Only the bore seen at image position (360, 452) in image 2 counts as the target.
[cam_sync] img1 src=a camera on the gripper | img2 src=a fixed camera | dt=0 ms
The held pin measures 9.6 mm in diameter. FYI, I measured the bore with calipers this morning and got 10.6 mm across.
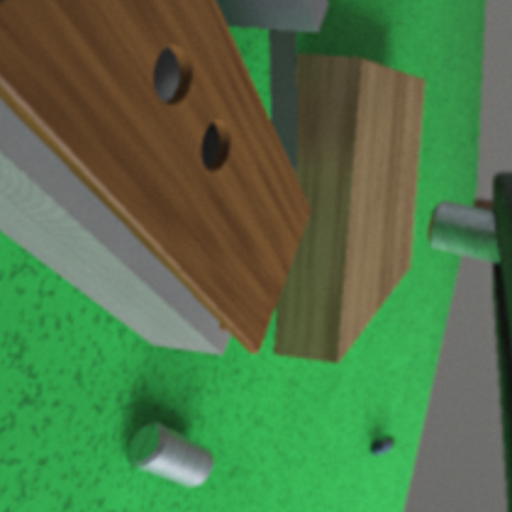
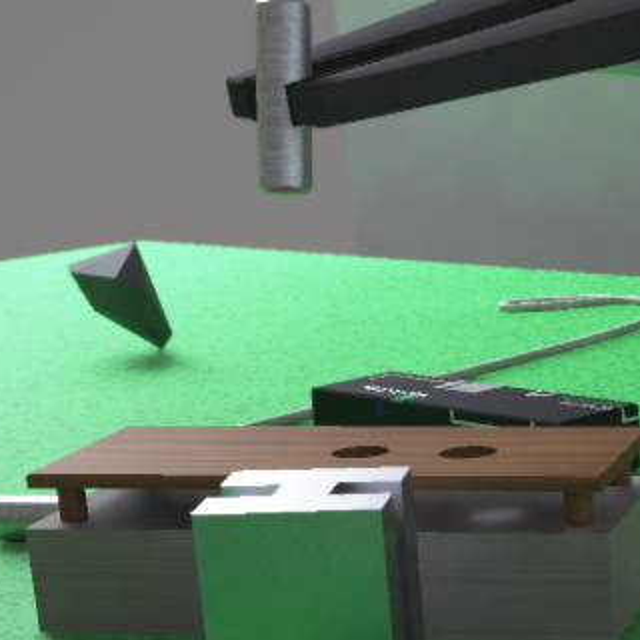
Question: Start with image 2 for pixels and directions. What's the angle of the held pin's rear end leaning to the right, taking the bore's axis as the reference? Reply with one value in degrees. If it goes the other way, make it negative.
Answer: +5
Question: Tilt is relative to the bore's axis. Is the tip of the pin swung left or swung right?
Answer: It's swung left.
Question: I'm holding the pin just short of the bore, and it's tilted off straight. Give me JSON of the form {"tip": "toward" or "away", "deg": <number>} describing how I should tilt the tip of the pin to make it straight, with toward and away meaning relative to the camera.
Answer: {"tip": "away", "deg": 8}
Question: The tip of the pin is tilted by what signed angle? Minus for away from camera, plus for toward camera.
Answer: +8°
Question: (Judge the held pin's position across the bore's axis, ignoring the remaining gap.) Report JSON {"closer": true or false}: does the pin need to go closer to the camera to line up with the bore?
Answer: {"closer": true}
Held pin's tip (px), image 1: [434, 222]
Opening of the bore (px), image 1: [216, 145]
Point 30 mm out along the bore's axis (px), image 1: [358, 159]
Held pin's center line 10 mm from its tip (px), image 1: [481, 234]
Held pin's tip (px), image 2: [285, 193]
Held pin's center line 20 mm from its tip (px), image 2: [284, 76]
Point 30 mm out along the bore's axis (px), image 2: [345, 284]
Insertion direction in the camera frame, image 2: [0.04, 0.94, 0.35]
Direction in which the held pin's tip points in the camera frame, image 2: [-0.03, 0.98, 0.20]
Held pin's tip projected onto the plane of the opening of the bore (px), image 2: [309, 445]
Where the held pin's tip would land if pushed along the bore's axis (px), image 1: [225, 200]
